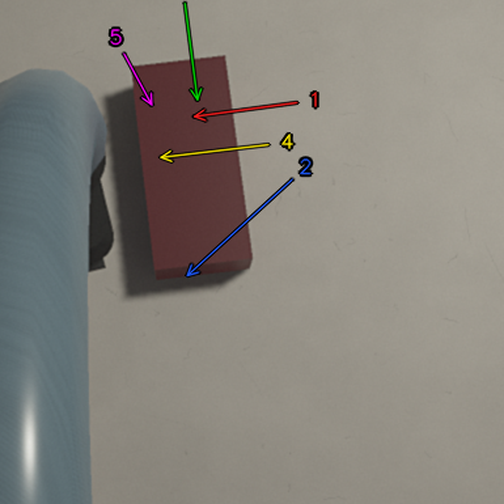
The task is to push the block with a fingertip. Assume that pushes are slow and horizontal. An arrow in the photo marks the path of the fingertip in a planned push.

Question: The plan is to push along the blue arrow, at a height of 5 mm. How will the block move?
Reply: It slides, and turns clockwise by about 30° (seen from above).
